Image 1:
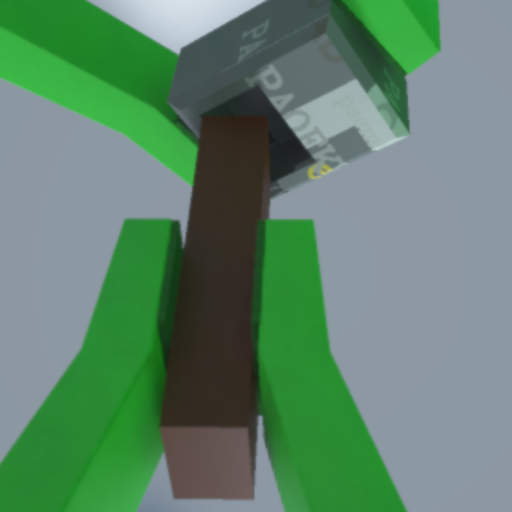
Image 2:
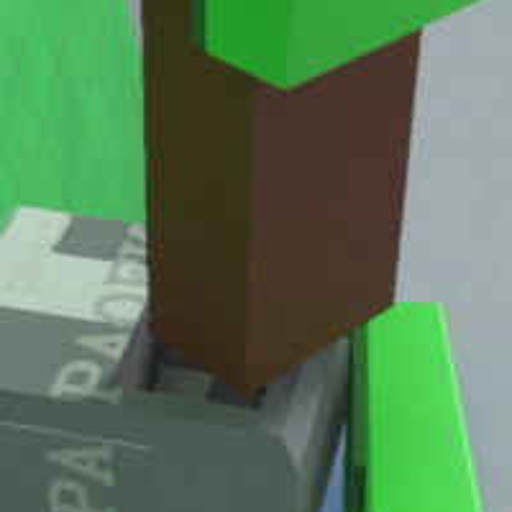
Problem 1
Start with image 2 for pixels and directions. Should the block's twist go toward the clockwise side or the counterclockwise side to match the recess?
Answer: counterclockwise
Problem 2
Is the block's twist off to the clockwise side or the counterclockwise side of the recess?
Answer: clockwise
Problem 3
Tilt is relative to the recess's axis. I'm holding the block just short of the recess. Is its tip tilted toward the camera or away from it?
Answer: Toward the camera.
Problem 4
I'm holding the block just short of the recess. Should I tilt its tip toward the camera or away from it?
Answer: Away from the camera.
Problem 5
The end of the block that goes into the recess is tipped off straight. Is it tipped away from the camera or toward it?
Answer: toward
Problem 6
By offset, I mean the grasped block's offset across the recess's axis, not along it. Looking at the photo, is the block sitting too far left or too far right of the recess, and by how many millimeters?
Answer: Too far right, 4 mm
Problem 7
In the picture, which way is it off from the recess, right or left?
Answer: right
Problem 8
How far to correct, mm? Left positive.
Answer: 4 mm
